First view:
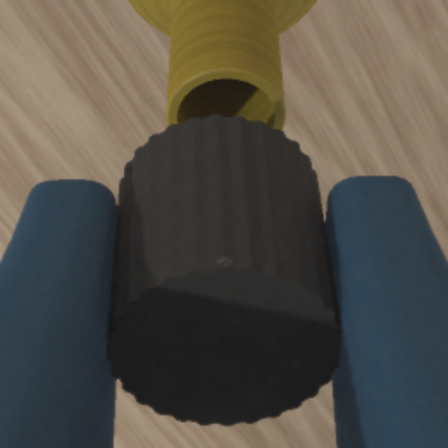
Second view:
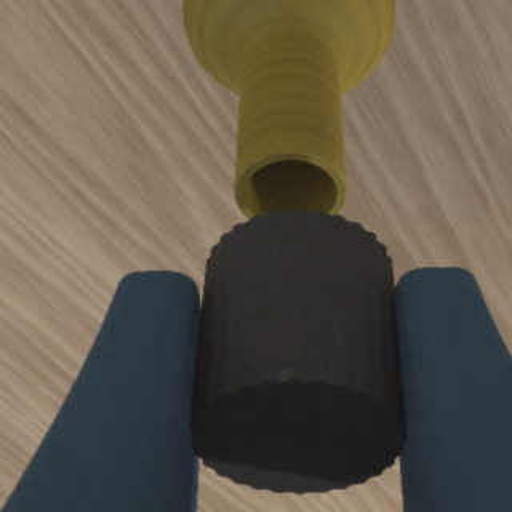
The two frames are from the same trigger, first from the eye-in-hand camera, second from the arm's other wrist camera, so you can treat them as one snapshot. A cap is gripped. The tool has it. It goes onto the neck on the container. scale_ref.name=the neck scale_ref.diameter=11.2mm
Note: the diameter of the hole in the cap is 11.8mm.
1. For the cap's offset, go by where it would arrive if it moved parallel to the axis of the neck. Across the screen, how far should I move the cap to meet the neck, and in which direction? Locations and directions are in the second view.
0.7 mm to the left
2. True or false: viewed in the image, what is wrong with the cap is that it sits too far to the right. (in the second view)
True
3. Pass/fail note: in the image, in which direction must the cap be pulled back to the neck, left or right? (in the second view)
Left
